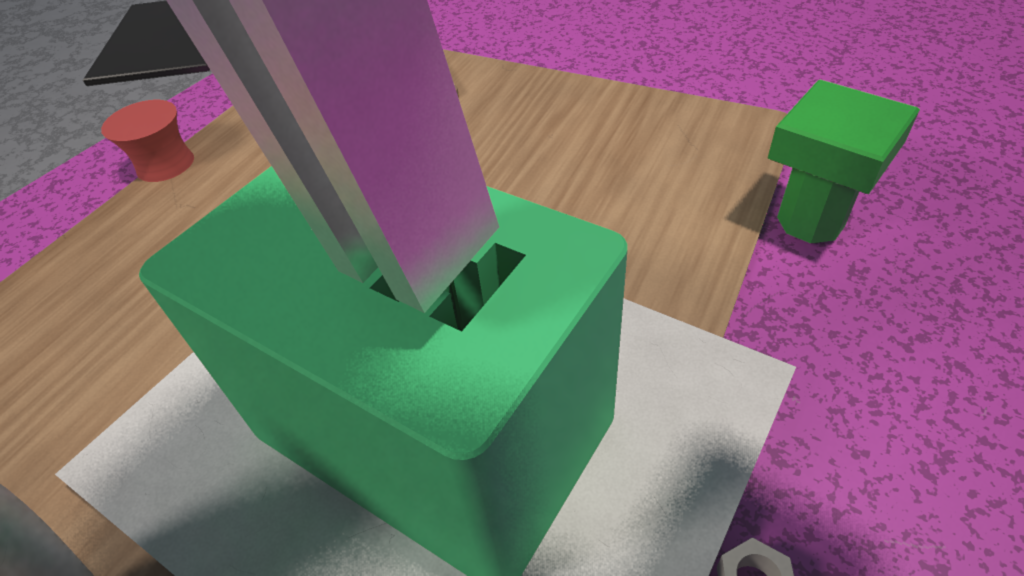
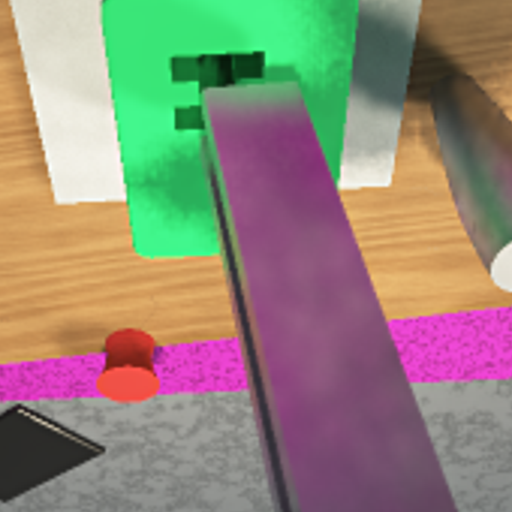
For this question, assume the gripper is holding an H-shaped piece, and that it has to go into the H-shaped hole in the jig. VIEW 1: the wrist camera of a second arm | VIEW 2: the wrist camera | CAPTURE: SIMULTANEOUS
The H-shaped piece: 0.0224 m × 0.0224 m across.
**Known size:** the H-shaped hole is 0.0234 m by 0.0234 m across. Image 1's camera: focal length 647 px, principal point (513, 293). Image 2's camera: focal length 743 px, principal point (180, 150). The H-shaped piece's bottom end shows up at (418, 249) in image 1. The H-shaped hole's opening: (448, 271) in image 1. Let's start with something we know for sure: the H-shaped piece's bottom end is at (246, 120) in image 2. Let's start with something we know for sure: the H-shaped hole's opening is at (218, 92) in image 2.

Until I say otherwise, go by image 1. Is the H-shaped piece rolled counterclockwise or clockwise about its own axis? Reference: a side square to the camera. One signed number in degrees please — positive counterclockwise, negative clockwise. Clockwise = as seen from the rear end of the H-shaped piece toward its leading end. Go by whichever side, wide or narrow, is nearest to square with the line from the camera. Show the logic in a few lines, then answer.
Across its leading end, its midline runs from (379, 291) to (454, 210)
Square to the camera, that would run from (363, 274) to (472, 224)
So it's rolled about 31° counterclockwise
Answer: +31
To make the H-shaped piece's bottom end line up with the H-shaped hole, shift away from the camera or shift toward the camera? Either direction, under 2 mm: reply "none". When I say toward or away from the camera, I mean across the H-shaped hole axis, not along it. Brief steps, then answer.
Image 1: leading end at (418, 249), H-shaped hole at (448, 271)
Image 2: leading end at (246, 120), H-shaped hole at (218, 92)
Let g be the gap along the axis, d the offset away from image 1's camera, and s the offset to the right in image 1
s ≈ -4.8 mm
In image 1 it looks 5.2 mm out along the axis: 0.7 g + 0.71 d + 0.02 s = 5.2
In image 2 it looks 6.2 mm across the axis (right is positive): -0.73 d - 0.68 s = 6.2
Solving: g = 11.6 mm, d = -4.0 mm
Answer: away
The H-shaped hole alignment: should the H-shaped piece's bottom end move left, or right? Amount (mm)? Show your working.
Leading end at (418, 249), H-shaped hole at (448, 271)
Gap along the axis ≈ 11.6 mm
Pushed straight in, it lands at (428, 290)
Its miss has a component of 23.5 px left
Scale that way ≈ 4.93 px/mm
Offset = 23.5 / 4.93 = 4.8 mm
Answer: right, 4.8 mm
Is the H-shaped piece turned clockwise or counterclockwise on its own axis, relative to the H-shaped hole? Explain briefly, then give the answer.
Across its leading end, its midline runs from (379, 291) to (454, 210)
Matched to the H-shaped hole, that would run from (382, 292) to (451, 209)
So it's rolled about 3° clockwise
Answer: clockwise
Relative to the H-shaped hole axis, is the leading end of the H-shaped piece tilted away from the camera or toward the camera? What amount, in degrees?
0°
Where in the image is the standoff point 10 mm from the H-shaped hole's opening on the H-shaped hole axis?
(441, 235)
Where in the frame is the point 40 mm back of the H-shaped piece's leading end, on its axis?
(328, 58)
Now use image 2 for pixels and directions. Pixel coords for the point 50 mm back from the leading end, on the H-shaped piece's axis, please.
(294, 290)
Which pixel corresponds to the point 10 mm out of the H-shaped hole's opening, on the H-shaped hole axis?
(220, 116)
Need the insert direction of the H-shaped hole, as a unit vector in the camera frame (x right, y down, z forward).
[-0.02, -0.64, 0.77]
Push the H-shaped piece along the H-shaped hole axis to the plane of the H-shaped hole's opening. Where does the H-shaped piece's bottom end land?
(242, 92)
